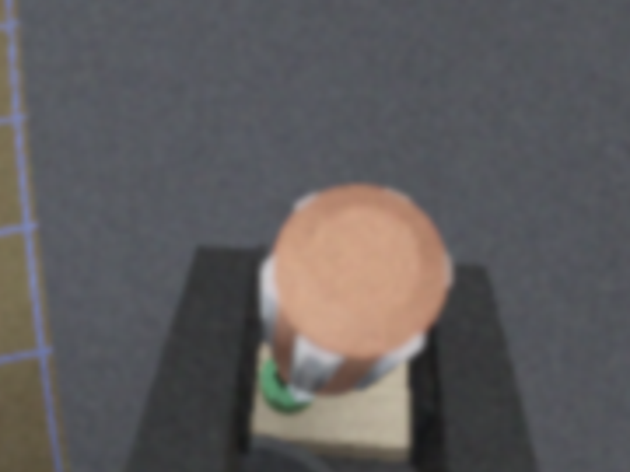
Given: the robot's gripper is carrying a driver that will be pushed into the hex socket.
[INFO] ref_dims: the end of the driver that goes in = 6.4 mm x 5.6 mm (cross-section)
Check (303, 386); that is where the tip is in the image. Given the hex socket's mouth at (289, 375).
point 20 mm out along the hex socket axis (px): (291, 339)
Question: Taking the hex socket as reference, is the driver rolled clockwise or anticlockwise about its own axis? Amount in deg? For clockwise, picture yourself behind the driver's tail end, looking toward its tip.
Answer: Hard to tell from this view: somewhere between 10° clockwise and 18° anticlockwise. A closer look or another angle would help.
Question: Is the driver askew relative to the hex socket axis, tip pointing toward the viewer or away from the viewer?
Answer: away
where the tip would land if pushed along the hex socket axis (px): (303, 390)
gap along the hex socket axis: 2 mm
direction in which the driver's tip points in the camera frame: [-0.05, 0.23, 0.97]
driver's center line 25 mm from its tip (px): (310, 371)
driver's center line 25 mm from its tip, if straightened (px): (308, 341)
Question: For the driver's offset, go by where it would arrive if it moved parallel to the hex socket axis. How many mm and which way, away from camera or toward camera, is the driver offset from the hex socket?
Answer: 3 mm toward the camera.
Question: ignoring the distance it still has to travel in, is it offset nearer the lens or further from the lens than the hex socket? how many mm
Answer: nearer the lens, 3 mm
